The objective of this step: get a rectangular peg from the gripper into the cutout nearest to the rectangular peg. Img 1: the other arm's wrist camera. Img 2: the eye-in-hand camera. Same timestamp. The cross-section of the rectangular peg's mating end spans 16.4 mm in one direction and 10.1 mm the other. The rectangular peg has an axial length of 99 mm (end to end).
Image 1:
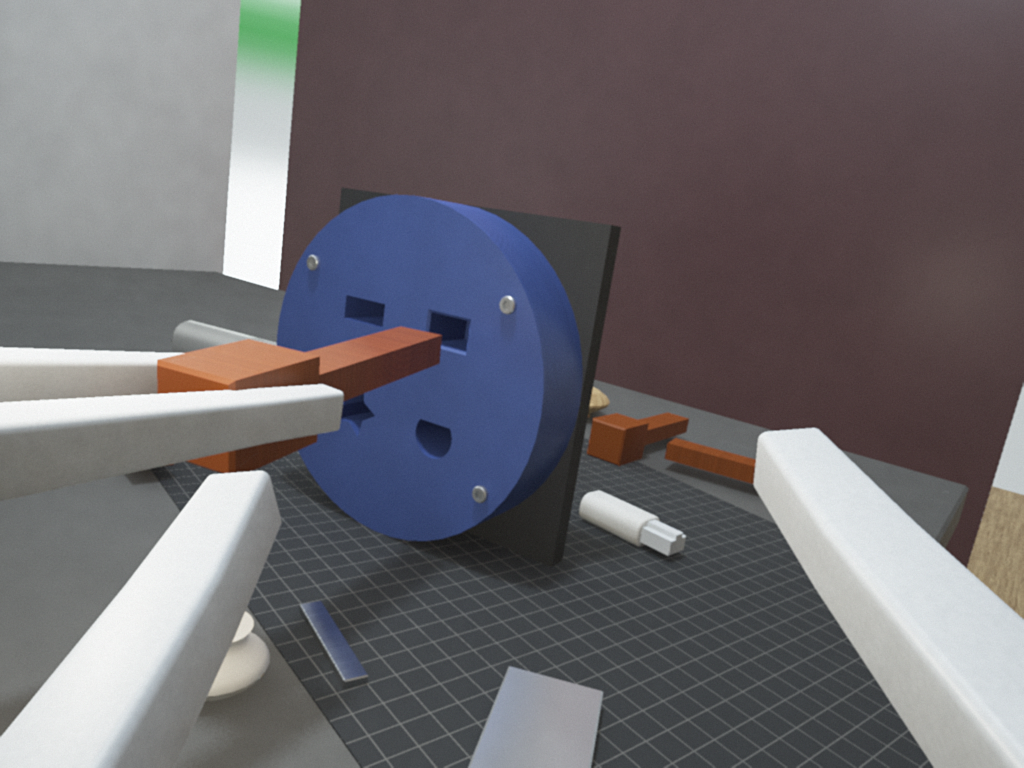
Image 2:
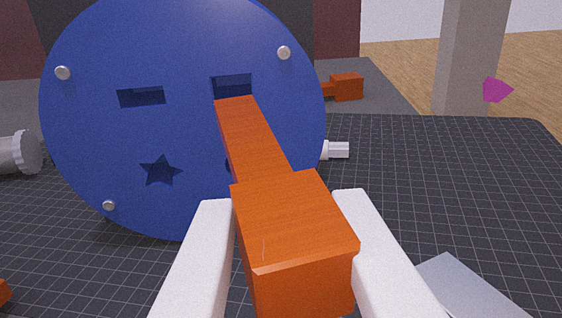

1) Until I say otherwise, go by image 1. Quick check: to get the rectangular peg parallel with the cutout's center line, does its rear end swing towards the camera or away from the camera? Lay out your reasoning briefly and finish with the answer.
Leading end at (420, 344)
50 mm back along its center line: (329, 374)
If it were straight, that would be at (310, 354)
The difference has a component of 15.5 px towards the camera
At about 2.47 px/mm, that's 15.5 / 2.47 = 6.3 mm
Its rear end leans asin(6.3 / 50) = 7° that way, so its leading end points away from the camera
Answer: away
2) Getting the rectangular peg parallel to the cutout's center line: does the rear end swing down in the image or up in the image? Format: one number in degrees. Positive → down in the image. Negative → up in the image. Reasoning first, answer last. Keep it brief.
Leading end at (420, 344)
50 mm back along its center line: (329, 374)
If it were straight, that would be at (310, 354)
The difference has a component of 21.2 px down in the image
At about 3.5 px/mm, that's 21.2 / 3.5 = 6.1 mm
Its rear end leans asin(6.1 / 50) = 7° that way, so its leading end points up in the image
Answer: -7
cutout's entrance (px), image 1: (446, 332)
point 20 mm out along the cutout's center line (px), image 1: (411, 334)
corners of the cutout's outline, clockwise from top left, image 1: (429, 312), (468, 321), (464, 352), (426, 342)
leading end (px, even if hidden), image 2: (234, 107)
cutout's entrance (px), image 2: (232, 88)
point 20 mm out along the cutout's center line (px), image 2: (232, 103)
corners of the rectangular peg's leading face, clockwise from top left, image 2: (214, 100), (250, 95), (252, 114), (217, 120)
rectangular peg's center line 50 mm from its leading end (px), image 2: (259, 171)
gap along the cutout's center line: 14.7 mm
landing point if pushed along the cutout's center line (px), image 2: (234, 96)
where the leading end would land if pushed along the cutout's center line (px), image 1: (446, 342)
